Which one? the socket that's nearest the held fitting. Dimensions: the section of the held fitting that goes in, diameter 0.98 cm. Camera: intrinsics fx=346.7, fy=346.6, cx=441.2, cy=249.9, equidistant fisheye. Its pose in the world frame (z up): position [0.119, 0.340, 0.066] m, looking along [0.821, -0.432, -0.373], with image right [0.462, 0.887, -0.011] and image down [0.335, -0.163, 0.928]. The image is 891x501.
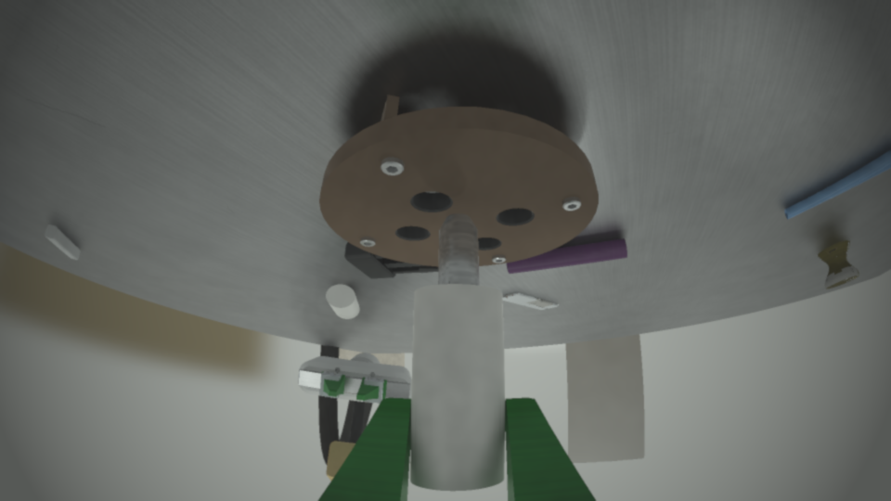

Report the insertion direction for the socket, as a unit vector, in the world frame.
[0.00, 0.00, -1.00]
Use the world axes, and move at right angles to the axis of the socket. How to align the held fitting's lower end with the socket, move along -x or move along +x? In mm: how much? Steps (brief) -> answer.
Move right ≈ -7.0 mm, along [0.46, 0.89, 0.00]
Move to the far side ≈ 0.4 mm, along [0.89, -0.46, 0.00]
x: -7.0 × 0.46 + 0.4 × 0.89 = -2.9 mm
Final answer: -x, 2.9 mm
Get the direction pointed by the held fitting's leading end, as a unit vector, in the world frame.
[0.00, 0.00, -1.00]
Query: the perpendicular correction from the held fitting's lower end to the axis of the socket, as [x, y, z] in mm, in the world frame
[-2.9, -6.4, 0.0]
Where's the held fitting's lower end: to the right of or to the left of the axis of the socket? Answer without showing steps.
Right
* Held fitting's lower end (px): [458, 219]
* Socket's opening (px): [431, 202]
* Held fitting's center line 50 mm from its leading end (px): [458, 423]
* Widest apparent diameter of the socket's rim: 38 px
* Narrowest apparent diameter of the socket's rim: 19 px
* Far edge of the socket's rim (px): [432, 211]
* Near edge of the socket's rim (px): [430, 192]
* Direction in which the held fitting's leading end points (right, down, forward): [0.01, -0.93, 0.37]
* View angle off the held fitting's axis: 63 deg
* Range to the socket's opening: 9.2 cm
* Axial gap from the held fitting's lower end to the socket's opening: 5.2 mm
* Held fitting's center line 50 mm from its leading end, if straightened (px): [458, 423]
